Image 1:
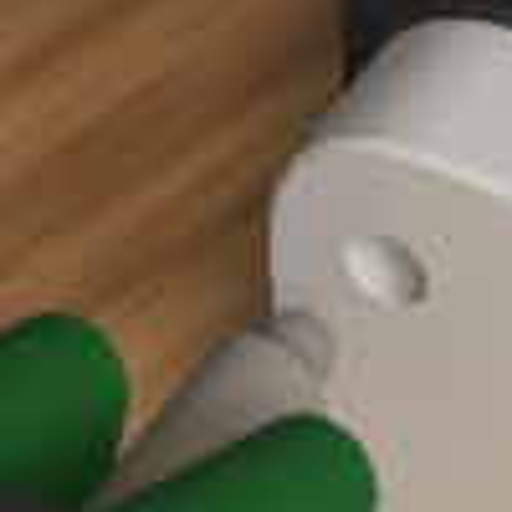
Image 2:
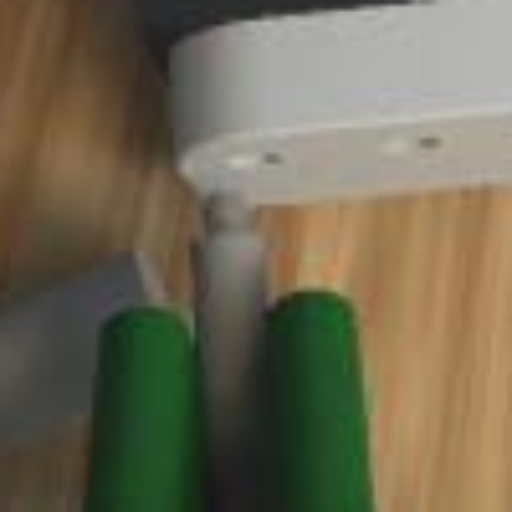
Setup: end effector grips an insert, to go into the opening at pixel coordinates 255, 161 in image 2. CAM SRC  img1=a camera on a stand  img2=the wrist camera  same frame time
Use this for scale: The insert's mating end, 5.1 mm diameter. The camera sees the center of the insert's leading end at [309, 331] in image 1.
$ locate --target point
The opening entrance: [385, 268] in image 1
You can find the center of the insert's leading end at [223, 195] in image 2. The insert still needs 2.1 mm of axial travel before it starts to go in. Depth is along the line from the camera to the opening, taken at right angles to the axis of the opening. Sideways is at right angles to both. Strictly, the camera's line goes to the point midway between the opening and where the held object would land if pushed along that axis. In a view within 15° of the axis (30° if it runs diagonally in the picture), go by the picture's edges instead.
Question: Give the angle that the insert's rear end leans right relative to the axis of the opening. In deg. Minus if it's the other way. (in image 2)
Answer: 0.2
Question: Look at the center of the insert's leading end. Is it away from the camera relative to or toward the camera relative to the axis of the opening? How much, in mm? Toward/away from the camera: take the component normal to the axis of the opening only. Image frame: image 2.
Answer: 6.3 mm away
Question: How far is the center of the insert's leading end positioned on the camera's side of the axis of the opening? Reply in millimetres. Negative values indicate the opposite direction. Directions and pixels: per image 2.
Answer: -6.3
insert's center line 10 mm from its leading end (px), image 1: [225, 435]
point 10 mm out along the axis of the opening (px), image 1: [301, 374]
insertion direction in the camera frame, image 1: [0.45, -0.57, 0.69]
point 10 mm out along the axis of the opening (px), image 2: [262, 254]
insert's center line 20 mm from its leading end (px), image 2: [236, 381]
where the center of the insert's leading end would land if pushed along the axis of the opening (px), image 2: [222, 176]
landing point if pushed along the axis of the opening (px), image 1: [326, 309]
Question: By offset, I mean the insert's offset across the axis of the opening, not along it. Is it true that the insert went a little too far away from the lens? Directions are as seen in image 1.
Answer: Yes
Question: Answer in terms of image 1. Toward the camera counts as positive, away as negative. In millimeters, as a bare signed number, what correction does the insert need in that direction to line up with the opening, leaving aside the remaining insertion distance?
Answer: 7.2
